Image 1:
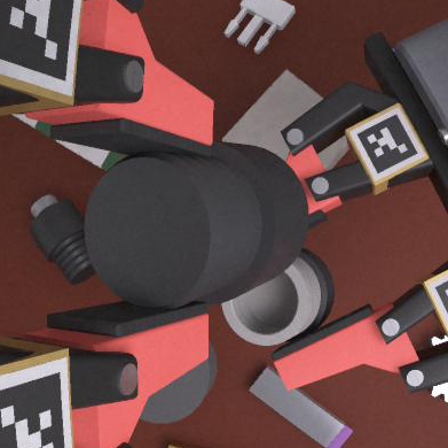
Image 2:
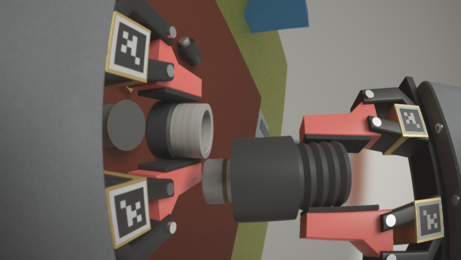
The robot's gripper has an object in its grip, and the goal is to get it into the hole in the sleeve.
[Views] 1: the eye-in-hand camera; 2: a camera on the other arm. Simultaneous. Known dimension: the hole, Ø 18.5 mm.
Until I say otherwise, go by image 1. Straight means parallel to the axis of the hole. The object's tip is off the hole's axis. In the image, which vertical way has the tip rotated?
Up
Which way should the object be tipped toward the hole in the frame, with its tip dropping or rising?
dropping
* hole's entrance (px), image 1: (263, 299)
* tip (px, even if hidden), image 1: (258, 212)
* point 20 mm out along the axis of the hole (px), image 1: (233, 308)
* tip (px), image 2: (206, 181)
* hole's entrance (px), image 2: (207, 131)
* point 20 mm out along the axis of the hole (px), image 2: (252, 132)
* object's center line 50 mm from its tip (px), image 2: (329, 174)
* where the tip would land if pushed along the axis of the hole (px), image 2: (199, 181)
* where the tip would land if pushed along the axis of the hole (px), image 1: (262, 212)
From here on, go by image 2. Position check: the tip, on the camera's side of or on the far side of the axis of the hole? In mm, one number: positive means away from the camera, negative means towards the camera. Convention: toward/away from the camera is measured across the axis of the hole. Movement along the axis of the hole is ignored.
-7.5
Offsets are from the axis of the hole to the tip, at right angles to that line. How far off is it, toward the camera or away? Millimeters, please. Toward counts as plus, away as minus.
+7.5 mm
